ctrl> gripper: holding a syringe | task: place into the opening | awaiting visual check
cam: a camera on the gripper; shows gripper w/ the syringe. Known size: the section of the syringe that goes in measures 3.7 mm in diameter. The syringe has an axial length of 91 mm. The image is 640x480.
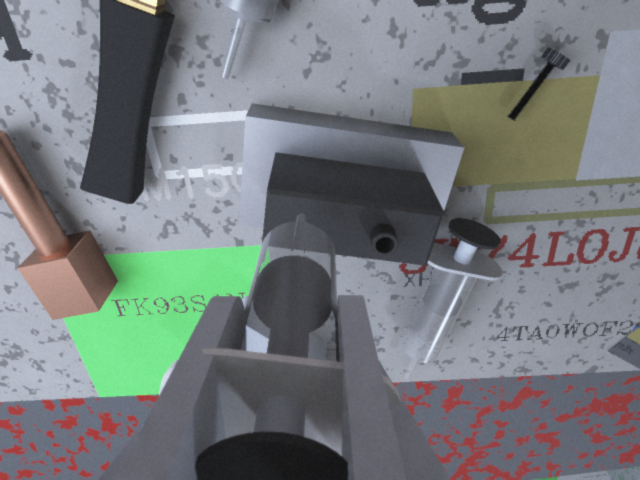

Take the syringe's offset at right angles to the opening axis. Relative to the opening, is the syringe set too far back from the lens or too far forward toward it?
Too far forward toward the lens, 14 mm.
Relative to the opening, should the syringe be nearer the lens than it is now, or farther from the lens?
Farther
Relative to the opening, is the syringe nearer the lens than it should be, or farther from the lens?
Nearer
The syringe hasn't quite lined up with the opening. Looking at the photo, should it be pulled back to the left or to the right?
It should be pulled back to the right.
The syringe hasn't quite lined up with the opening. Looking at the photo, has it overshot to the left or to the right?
It has overshot to the left.
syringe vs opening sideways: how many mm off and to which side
25 mm, left
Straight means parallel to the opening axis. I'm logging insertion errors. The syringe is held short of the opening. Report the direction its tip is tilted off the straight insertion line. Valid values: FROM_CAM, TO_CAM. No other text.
FROM_CAM
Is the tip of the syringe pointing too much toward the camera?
No
